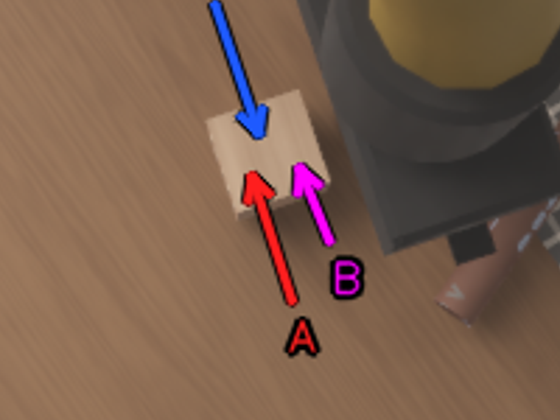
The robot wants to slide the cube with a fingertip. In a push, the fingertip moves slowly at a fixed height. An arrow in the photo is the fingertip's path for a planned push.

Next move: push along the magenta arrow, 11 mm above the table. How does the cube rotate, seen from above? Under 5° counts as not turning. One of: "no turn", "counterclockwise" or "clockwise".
counterclockwise
